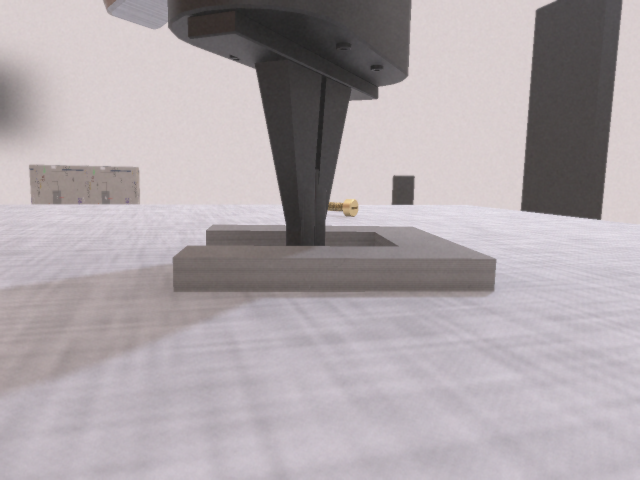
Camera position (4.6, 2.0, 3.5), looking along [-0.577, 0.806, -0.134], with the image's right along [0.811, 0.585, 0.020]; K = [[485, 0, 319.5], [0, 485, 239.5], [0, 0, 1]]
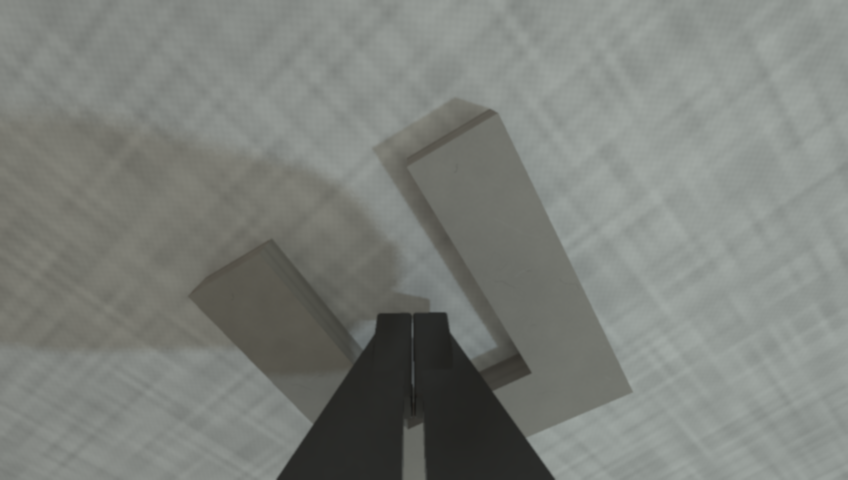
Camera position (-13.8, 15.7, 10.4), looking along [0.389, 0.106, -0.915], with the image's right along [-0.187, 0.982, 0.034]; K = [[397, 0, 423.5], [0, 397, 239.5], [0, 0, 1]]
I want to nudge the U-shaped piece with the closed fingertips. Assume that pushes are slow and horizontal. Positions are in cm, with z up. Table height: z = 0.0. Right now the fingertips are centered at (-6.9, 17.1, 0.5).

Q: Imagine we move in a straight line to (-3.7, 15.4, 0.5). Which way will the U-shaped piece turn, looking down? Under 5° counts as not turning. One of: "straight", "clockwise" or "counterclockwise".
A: counterclockwise
